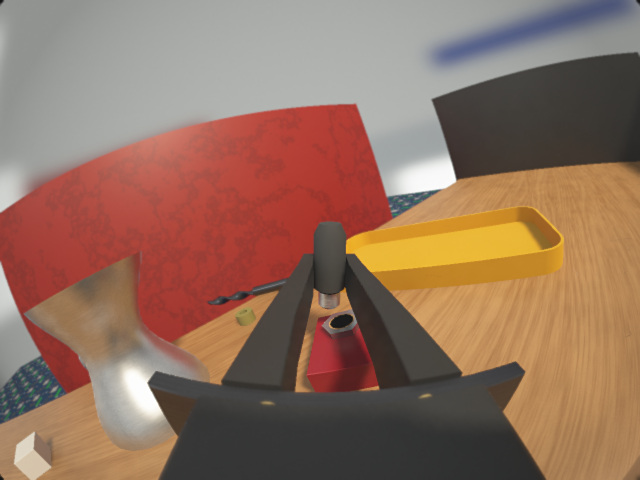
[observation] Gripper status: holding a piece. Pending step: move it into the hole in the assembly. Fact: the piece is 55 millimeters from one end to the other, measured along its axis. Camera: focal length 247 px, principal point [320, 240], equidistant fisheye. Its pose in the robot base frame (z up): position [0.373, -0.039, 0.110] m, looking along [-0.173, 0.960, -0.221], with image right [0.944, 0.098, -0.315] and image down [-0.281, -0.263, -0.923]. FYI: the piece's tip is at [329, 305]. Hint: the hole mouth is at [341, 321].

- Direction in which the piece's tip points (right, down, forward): [0.00, 0.97, 0.23]
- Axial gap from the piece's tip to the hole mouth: 8.2 mm
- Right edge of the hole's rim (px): [352, 316]
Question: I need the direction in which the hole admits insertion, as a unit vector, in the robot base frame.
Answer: [0.00, 0.00, -1.00]
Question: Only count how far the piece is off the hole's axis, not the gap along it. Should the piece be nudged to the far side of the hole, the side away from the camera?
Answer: No
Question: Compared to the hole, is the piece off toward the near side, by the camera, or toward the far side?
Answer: Toward the far side, 10.7 mm.
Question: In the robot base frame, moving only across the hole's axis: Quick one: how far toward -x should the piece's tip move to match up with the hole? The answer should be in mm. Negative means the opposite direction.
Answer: -6.5
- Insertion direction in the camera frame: [0.31, 0.92, 0.22]
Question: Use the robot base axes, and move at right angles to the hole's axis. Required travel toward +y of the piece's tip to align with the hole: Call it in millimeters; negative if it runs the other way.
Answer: -9.5
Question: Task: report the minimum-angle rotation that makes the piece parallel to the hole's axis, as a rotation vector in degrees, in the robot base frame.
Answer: [2, -18, 0]
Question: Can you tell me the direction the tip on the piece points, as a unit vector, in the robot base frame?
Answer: [-0.31, -0.03, -0.95]
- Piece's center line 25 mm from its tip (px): [329, 270]
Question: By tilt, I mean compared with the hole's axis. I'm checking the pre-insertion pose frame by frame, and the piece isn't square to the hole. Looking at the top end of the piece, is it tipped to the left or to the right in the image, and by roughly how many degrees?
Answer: To the right, about 18.2°
